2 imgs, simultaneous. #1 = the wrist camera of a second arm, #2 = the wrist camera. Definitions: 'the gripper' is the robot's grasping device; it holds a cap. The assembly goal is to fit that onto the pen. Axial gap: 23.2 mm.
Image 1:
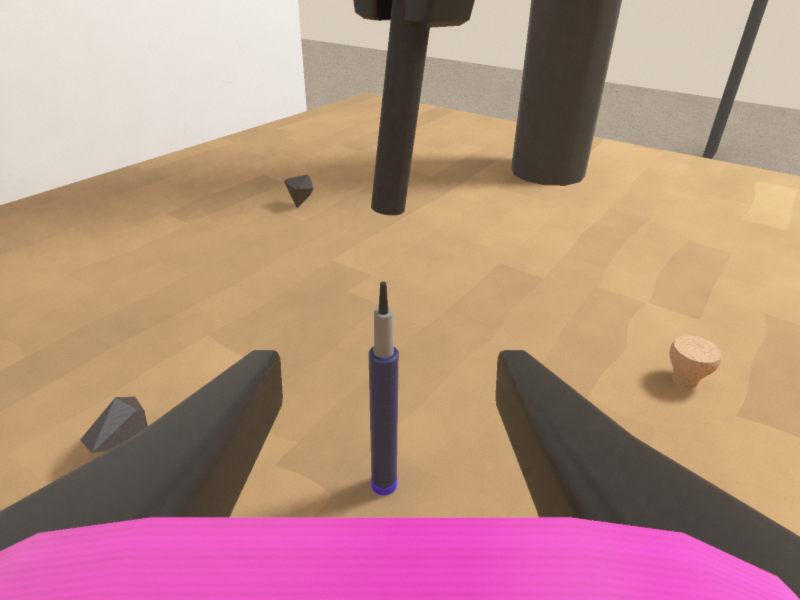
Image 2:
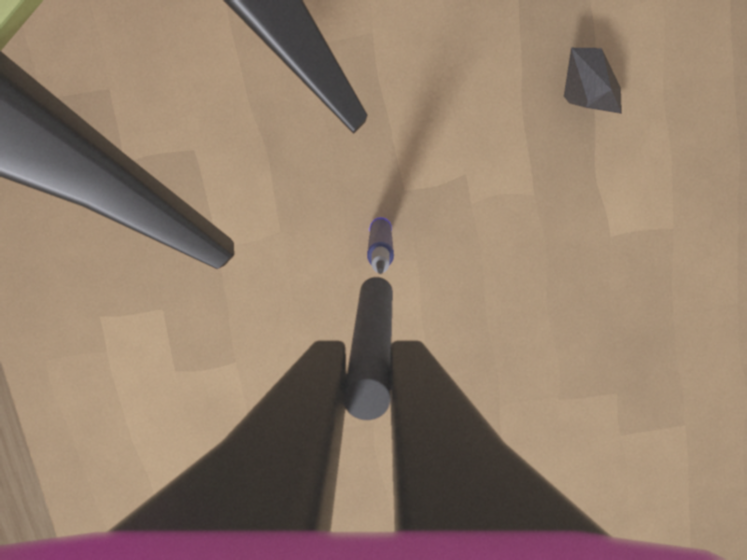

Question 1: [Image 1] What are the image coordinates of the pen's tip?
[383, 283]
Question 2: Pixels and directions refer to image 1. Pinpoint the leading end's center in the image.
[387, 209]
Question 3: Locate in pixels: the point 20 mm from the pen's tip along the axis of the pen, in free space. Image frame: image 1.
[383, 220]
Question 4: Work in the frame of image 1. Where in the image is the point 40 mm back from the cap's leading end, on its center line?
[407, 45]
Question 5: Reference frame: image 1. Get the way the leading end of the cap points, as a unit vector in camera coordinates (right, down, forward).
[-0.13, 0.86, 0.49]
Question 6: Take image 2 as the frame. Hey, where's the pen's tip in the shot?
[380, 271]
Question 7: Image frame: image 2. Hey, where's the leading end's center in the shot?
[376, 291]
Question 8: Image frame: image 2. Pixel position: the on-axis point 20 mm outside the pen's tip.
[380, 286]
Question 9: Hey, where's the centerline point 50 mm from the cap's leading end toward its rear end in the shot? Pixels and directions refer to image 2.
[367, 384]
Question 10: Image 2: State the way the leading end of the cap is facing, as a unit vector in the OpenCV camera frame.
[0.03, -0.36, 0.93]
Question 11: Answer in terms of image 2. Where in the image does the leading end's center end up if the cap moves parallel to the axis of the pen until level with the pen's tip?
[377, 273]
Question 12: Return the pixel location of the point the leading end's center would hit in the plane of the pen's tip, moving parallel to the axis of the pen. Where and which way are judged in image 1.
[387, 283]
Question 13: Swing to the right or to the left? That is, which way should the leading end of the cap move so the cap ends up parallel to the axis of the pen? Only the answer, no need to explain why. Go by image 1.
right
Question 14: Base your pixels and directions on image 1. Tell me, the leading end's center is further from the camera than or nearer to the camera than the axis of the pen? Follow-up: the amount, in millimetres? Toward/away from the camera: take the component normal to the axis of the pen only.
nearer, 0.3 mm
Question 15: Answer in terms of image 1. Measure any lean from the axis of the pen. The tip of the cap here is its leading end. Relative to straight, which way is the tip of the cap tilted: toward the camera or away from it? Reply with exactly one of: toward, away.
toward
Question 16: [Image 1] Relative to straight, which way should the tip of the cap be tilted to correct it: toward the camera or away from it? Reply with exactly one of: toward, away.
away
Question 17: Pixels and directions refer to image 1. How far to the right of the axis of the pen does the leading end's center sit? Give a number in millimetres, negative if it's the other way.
1.2
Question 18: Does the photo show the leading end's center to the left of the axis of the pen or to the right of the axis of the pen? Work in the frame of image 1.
right
